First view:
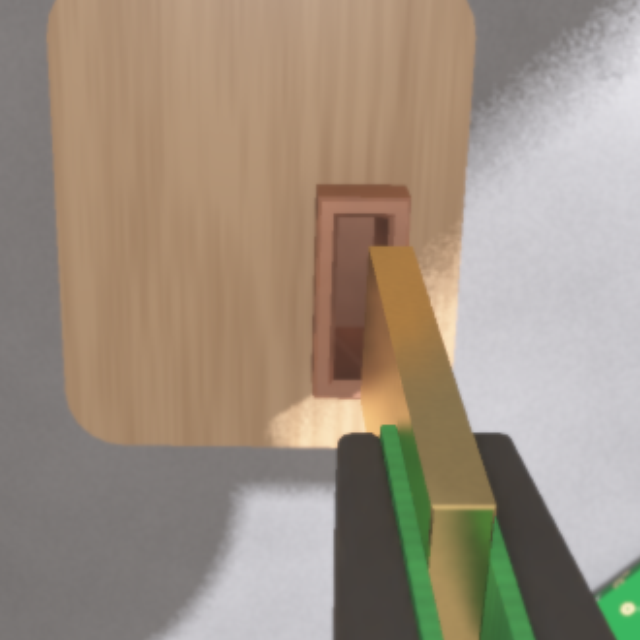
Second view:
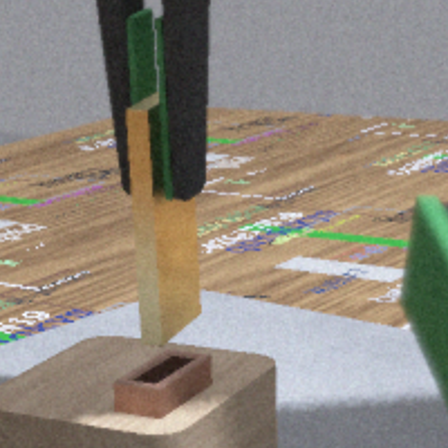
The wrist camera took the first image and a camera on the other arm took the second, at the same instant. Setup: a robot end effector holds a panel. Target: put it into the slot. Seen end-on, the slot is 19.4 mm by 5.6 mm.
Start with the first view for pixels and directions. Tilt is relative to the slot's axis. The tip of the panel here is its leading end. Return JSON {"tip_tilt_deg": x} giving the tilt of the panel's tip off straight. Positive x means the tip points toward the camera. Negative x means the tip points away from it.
{"tip_tilt_deg": 7}

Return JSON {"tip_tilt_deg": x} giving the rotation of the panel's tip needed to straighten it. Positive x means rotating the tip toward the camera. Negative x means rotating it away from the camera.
{"tip_tilt_deg": -7}
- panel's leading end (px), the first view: (385, 325)
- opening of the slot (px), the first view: (360, 302)
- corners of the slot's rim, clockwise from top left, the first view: (338, 218), (389, 219), (381, 382), (333, 381)
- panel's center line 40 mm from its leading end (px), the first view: (437, 544)
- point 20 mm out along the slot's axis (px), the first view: (374, 366)
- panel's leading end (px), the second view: (172, 329)
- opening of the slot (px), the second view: (163, 367)
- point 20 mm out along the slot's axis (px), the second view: (160, 272)
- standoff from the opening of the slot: 8.3 mm
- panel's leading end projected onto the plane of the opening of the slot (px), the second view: (173, 368)
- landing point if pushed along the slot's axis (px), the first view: (379, 300)
